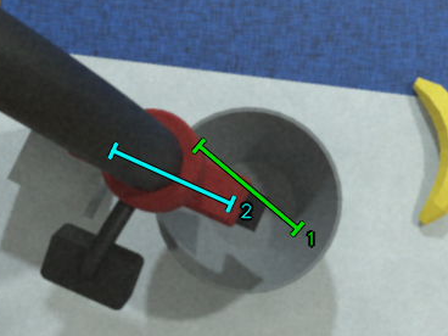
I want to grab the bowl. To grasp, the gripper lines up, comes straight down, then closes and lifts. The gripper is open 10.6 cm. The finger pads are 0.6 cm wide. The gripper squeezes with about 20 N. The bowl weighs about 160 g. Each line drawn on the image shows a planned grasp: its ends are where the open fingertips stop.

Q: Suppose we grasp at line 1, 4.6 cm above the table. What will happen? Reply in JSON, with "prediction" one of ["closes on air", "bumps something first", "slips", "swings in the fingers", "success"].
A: {"prediction": "bumps something first"}
